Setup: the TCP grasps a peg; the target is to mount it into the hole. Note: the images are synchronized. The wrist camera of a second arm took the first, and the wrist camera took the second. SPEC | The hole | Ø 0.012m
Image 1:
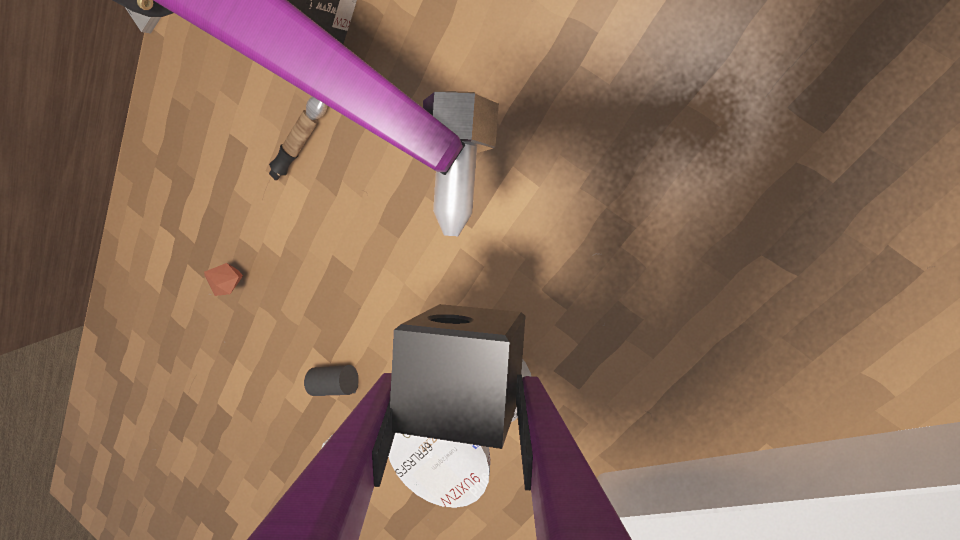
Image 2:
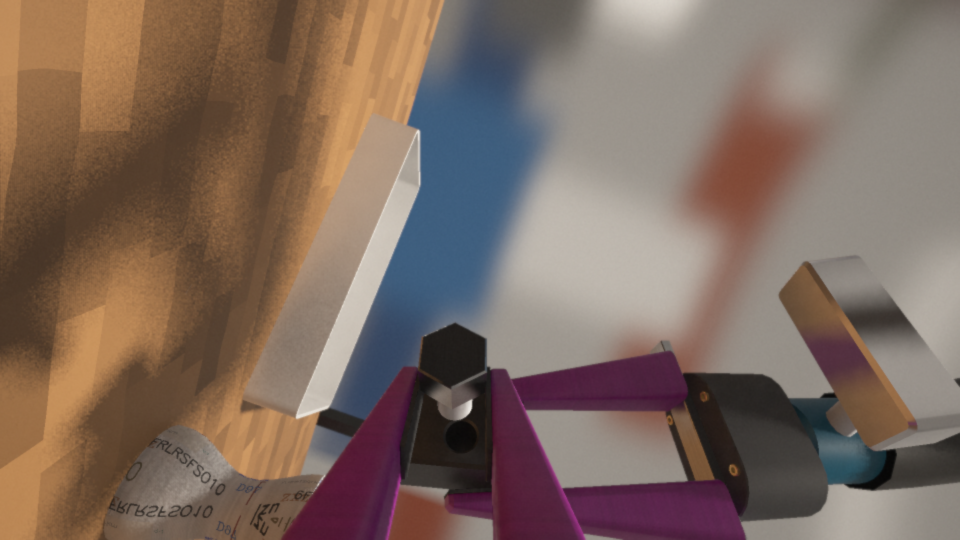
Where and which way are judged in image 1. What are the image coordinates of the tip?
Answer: x=451, y=235
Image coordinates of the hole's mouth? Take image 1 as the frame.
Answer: x=450, y=318
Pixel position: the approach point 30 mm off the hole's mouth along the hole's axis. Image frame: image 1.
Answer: x=456, y=214
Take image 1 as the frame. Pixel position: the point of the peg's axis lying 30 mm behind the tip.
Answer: x=458, y=130
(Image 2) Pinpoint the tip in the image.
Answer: x=455, y=412
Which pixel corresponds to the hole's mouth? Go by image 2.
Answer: x=461, y=435
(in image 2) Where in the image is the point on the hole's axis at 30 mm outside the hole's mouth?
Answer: x=460, y=400
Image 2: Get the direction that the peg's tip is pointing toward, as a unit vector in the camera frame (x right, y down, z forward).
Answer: [-0.02, 0.66, 0.75]
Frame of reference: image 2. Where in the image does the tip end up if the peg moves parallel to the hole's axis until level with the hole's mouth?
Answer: x=456, y=439
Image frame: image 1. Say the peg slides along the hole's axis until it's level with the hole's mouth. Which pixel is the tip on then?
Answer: x=446, y=317
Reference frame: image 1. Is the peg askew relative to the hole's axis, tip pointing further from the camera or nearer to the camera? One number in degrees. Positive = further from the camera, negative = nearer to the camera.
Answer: 0
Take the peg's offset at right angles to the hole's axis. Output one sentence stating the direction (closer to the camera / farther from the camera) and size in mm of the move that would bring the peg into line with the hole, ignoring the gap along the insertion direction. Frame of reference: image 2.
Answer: Move it 1.4 mm farther from the camera.
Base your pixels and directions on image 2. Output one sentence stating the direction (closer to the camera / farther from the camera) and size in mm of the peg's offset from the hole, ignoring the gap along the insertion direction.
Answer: The peg is 1.4 mm closer to the camera.
